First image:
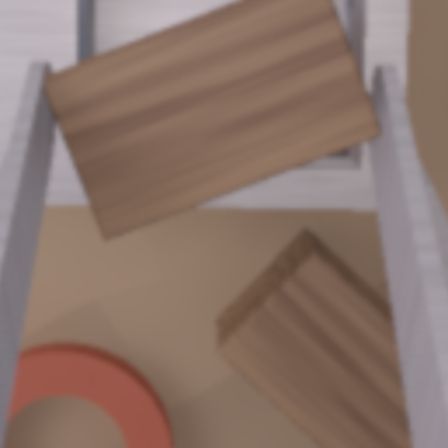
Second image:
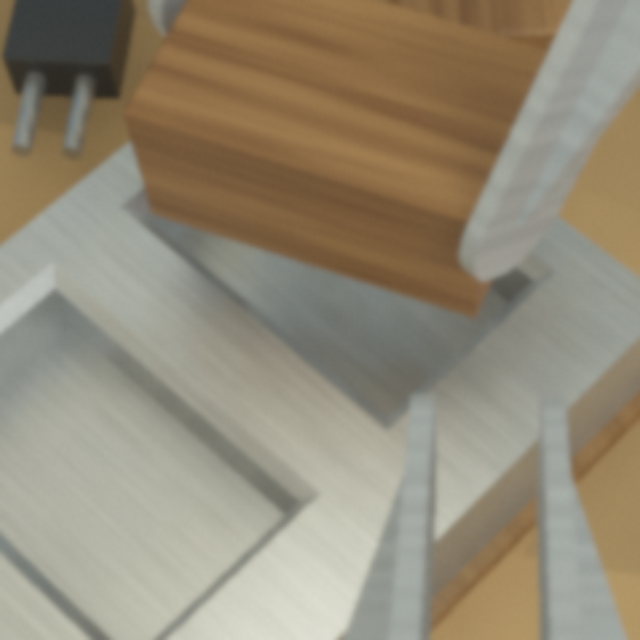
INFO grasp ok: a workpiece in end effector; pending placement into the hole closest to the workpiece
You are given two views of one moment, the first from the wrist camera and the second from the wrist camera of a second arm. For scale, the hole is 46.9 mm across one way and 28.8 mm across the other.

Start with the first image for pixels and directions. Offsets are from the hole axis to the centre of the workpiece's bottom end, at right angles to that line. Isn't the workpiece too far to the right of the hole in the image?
No
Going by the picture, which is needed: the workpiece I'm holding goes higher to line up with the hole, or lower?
higher
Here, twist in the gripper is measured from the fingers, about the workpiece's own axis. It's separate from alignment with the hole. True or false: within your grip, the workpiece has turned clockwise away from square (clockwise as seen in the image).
False
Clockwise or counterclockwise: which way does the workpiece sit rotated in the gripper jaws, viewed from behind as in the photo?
Counterclockwise
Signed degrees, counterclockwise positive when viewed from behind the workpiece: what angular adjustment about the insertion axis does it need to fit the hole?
-22
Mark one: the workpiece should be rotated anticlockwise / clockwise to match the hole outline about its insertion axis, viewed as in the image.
clockwise
